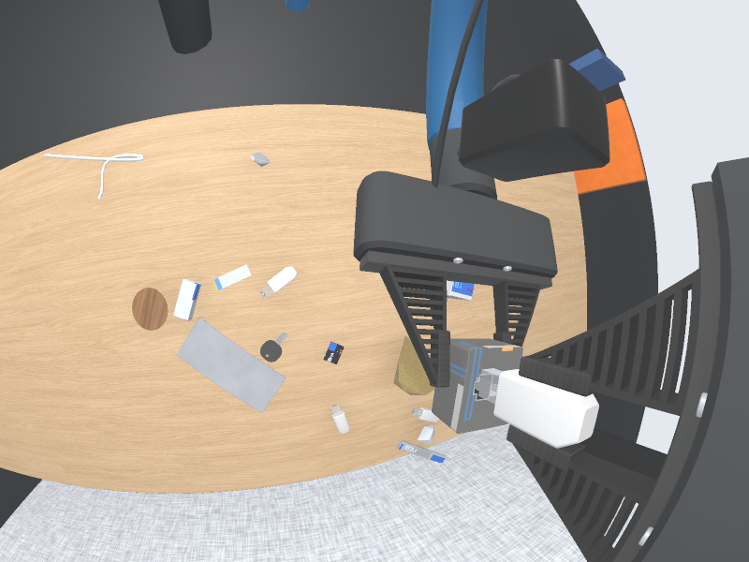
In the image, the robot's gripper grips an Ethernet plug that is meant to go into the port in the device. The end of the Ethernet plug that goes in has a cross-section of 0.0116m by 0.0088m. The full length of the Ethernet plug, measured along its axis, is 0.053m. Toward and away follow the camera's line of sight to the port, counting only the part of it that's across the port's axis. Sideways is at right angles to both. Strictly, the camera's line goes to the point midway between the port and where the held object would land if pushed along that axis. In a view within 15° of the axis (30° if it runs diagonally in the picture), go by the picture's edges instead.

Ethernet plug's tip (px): [485, 381]
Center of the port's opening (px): [484, 387]
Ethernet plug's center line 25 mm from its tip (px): [527, 399]
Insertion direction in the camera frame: [-0.28, 0.00, 0.96]
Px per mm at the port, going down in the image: 2.1
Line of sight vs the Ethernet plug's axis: 43 degrees
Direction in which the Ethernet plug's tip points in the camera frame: [-0.30, 0.01, 0.95]
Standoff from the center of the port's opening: 13.3 mm
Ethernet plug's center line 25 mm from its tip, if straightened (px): [526, 400]
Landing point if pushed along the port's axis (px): [468, 373]

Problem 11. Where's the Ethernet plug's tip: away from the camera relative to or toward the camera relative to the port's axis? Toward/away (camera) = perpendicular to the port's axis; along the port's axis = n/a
Toward

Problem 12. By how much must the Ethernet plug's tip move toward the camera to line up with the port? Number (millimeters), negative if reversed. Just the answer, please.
-12.9

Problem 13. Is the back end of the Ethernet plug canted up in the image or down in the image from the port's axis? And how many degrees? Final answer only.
Up, 1 degree

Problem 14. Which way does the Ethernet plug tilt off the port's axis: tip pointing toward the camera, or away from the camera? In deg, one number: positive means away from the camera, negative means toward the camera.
-1
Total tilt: 1 degree
